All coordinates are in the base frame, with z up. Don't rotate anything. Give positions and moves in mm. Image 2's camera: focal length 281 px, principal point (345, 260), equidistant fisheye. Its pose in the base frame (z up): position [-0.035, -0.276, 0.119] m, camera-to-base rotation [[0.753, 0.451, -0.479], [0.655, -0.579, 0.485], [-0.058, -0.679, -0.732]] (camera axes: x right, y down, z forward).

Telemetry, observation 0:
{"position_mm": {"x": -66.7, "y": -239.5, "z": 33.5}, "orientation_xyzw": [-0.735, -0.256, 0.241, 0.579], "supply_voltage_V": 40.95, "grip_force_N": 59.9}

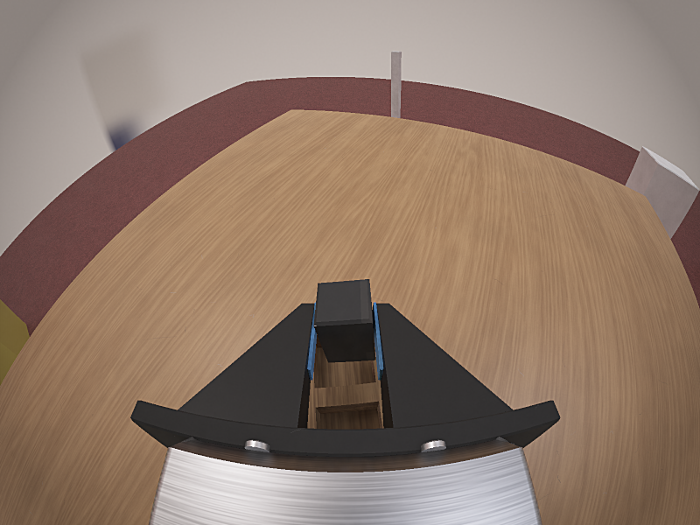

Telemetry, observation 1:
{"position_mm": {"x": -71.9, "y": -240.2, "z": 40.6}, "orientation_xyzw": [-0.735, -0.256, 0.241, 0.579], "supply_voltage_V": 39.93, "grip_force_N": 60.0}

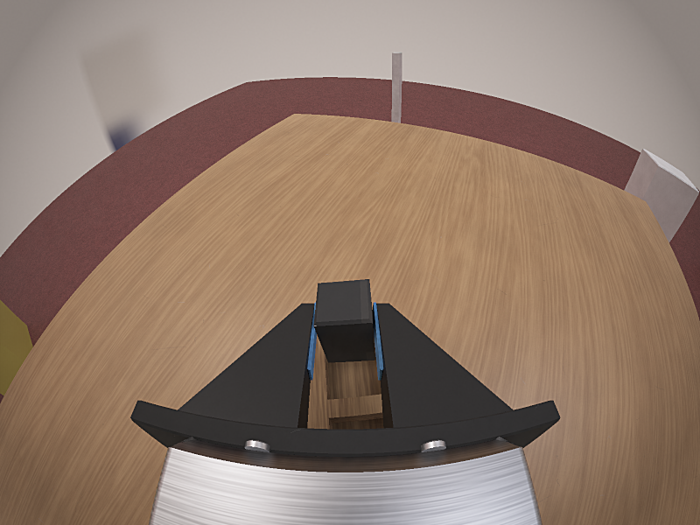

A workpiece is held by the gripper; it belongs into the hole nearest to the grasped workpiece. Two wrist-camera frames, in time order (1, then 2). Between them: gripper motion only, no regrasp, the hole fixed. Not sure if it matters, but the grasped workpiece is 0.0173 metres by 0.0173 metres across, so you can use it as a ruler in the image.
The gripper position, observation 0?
{"x": -66.7, "y": -239.5, "z": 33.5}

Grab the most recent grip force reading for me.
60.0 N

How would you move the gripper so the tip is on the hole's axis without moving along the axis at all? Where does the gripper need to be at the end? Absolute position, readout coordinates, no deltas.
{"x": -68.5, "y": -243.8, "z": 40.6}
